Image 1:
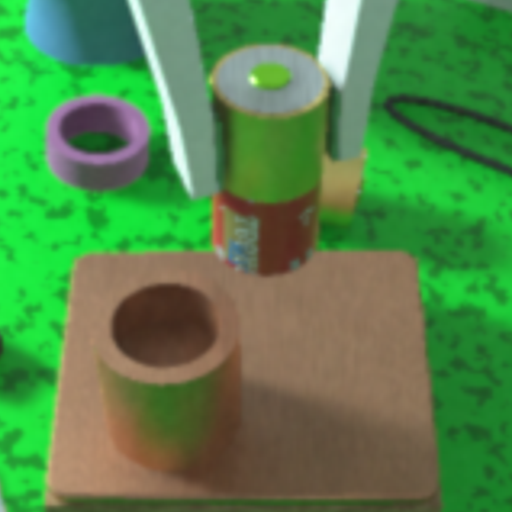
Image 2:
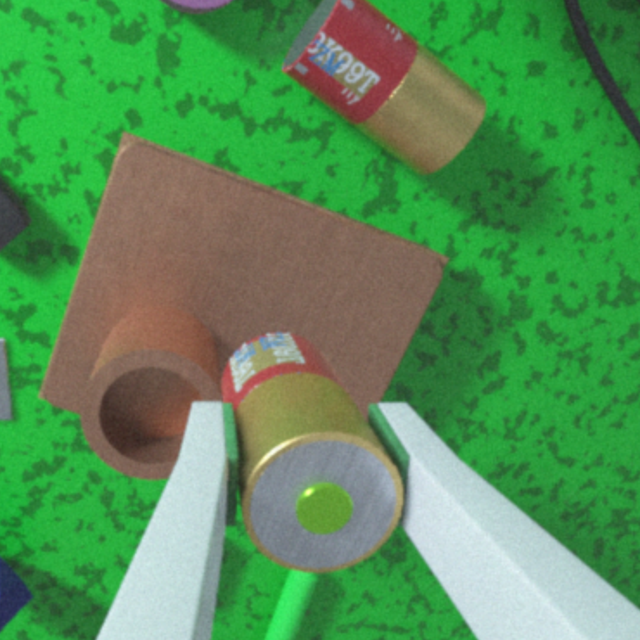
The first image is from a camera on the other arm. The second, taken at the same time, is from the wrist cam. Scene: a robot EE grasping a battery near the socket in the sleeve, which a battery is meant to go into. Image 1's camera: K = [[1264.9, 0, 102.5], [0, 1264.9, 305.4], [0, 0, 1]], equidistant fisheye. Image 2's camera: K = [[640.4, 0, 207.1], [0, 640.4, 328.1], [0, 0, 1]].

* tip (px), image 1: x=264, y=238
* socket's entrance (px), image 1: x=165, y=324
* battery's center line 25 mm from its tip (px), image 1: x=267, y=163
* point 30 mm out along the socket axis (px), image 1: x=157, y=238
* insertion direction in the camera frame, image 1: [0.09, 0.65, 0.75]
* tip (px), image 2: x=277, y=384
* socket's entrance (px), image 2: x=152, y=416
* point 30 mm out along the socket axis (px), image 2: x=141, y=481
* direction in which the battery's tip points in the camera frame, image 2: [-0.04, -0.30, 0.95]
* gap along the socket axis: 7.2 mm
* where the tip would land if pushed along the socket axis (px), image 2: x=273, y=373
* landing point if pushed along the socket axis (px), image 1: x=264, y=258

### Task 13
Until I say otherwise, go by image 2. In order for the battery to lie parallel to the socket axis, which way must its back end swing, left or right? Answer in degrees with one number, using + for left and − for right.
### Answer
2

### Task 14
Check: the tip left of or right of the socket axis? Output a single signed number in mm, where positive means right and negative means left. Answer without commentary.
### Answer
30.4

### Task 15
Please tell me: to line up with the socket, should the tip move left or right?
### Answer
left

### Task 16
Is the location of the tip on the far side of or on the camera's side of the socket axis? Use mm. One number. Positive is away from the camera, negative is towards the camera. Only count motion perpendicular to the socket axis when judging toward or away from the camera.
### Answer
-10.2
